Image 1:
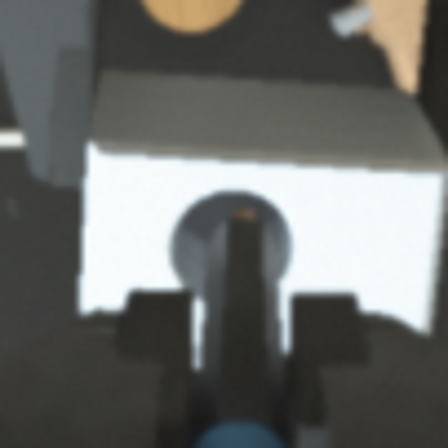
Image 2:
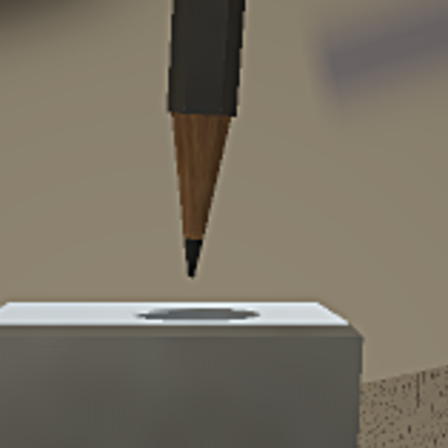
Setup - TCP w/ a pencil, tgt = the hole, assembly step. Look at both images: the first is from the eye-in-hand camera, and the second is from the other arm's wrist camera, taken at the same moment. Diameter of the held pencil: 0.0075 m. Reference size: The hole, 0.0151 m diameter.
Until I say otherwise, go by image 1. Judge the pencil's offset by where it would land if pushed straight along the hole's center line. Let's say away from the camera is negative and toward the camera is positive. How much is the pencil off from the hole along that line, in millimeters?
+6.3 mm
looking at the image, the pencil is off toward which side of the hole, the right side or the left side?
the right side
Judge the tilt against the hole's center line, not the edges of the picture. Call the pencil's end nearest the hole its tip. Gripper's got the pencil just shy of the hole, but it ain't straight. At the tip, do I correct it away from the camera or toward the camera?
Toward
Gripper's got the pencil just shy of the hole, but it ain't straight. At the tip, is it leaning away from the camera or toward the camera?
Away
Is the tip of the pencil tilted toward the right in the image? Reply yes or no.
yes
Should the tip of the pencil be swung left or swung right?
It should be swung left.
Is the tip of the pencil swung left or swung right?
It's swung right.
